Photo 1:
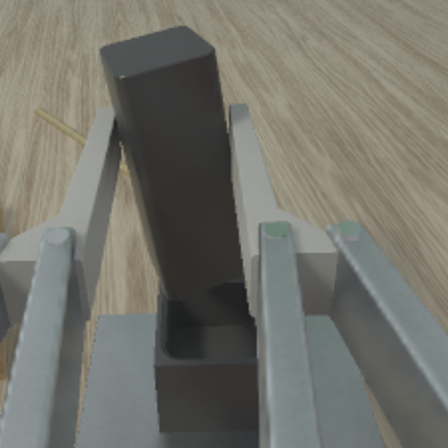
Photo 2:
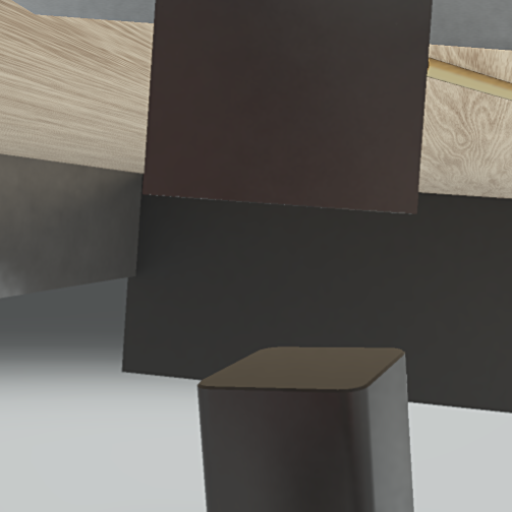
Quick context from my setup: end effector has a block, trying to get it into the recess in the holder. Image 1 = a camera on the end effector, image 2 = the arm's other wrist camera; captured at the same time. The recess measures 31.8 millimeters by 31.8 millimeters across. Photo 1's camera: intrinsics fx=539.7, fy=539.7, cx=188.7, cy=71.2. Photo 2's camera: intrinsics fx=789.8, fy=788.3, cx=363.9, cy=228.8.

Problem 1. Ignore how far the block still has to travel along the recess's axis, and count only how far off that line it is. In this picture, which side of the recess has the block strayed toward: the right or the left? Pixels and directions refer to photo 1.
It has strayed toward the left.

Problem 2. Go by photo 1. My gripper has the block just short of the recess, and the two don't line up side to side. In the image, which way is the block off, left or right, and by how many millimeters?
Left, 4.4 mm

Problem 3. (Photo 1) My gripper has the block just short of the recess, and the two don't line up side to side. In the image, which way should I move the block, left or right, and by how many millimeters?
Right, 4.4 mm

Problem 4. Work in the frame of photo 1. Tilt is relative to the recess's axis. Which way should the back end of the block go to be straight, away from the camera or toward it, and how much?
Toward the camera, 2.1 degrees.

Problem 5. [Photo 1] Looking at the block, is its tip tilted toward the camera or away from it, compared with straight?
toward

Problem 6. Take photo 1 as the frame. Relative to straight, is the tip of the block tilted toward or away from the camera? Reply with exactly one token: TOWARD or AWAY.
TOWARD

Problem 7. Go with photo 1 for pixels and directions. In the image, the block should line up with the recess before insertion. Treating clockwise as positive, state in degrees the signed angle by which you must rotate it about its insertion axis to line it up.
+18.4°

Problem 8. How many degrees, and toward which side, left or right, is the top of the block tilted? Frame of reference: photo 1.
7.6 degrees, left

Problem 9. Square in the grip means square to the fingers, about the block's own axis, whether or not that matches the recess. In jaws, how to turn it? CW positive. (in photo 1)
+18.2°

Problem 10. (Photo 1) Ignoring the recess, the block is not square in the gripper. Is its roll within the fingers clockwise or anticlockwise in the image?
Anticlockwise

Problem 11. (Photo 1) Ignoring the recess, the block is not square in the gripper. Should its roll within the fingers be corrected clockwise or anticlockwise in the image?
Clockwise
